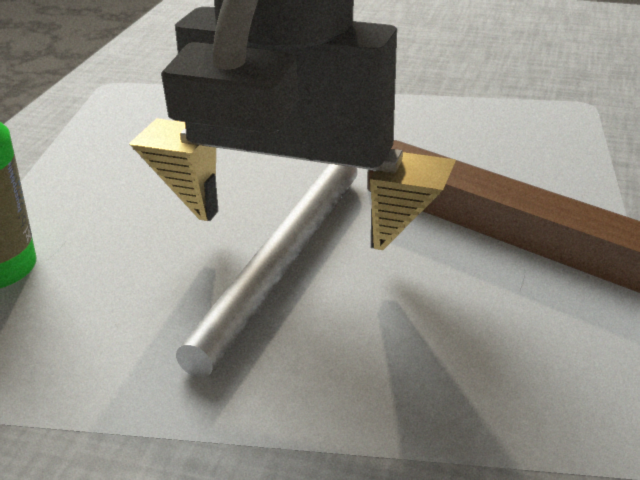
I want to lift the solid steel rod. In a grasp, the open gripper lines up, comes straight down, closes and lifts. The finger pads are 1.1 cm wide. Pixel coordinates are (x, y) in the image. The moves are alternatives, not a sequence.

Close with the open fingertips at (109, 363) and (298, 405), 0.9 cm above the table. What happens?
The fingers miss it, and close on air.

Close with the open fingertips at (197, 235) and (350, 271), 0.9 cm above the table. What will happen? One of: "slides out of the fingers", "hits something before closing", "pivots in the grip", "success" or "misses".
success

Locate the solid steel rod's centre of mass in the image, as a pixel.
(280, 251)

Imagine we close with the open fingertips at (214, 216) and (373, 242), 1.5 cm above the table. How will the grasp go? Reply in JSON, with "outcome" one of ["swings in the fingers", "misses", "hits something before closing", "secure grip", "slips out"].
{"outcome": "slips out"}

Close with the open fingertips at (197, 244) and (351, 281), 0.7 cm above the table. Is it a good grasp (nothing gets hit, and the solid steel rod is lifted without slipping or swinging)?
Yes.

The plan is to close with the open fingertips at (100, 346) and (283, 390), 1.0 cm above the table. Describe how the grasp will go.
It slips out as the fingers close.

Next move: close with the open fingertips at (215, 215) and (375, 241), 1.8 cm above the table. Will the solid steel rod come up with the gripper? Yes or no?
No

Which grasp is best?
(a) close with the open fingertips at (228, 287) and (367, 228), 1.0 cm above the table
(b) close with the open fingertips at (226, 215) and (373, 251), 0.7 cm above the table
(b)
